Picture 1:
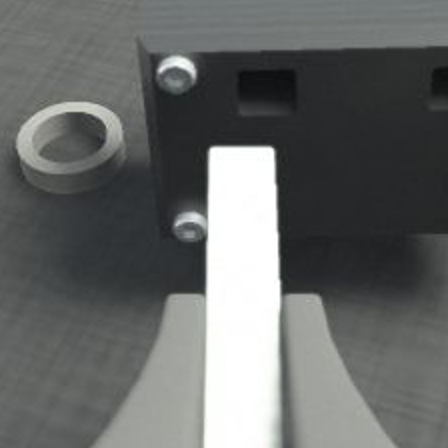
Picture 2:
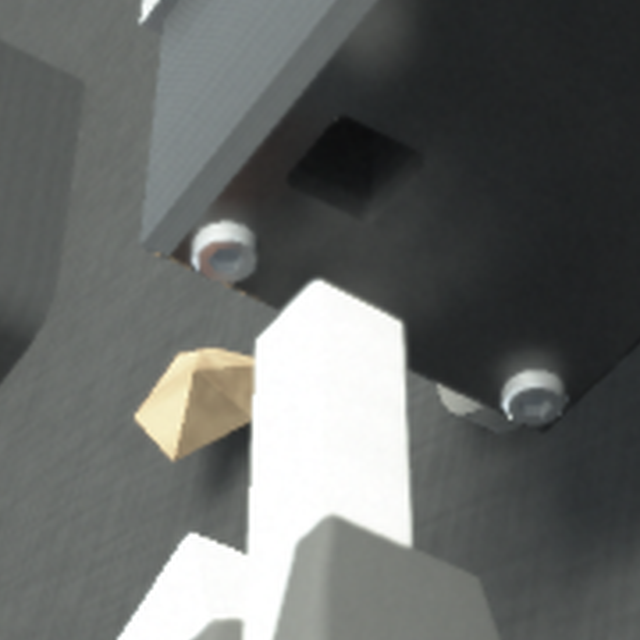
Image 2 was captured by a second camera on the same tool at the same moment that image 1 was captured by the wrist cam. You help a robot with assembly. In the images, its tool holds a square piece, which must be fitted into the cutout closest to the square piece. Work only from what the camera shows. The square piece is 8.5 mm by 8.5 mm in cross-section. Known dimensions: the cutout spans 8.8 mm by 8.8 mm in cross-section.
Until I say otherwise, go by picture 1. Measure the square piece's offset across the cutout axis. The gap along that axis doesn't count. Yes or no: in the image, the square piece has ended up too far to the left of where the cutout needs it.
Yes
